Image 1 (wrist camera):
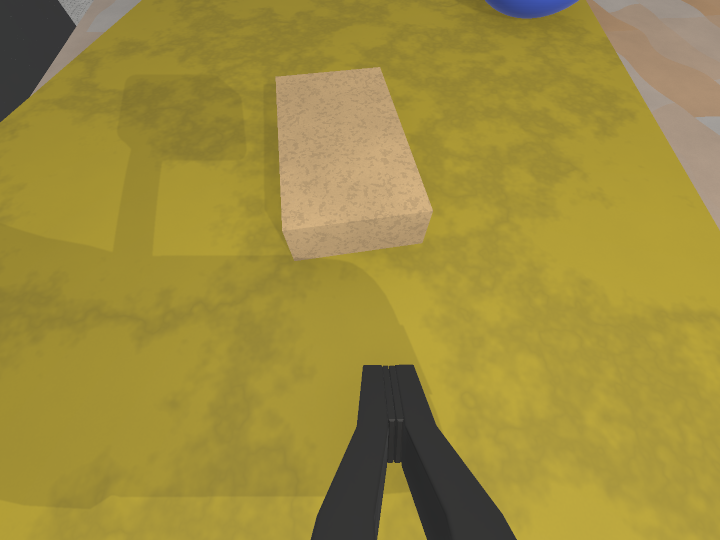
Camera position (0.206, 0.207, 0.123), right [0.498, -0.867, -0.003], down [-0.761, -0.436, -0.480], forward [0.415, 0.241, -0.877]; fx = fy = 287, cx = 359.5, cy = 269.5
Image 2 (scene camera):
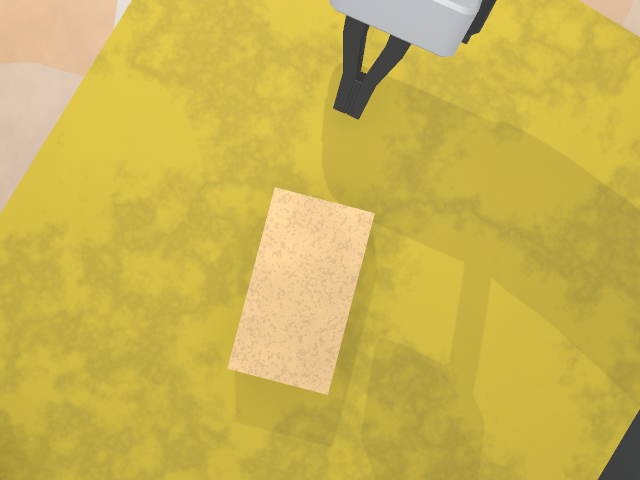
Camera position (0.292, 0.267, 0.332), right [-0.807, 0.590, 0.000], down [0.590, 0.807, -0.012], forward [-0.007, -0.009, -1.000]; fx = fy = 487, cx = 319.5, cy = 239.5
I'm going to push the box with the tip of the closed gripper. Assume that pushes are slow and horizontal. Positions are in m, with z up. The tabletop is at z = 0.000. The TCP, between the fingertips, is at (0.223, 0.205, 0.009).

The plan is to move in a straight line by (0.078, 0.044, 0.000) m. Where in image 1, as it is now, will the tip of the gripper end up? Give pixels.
(381, 201)

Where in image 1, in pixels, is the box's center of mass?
(342, 152)

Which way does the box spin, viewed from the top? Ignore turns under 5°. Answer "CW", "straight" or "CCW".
CCW

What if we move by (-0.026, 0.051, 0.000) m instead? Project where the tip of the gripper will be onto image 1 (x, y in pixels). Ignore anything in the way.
(236, 376)

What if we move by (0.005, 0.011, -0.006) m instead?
(368, 360)

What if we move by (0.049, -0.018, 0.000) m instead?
(478, 300)

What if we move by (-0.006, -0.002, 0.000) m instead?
(384, 403)

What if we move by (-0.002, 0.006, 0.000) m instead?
(370, 380)
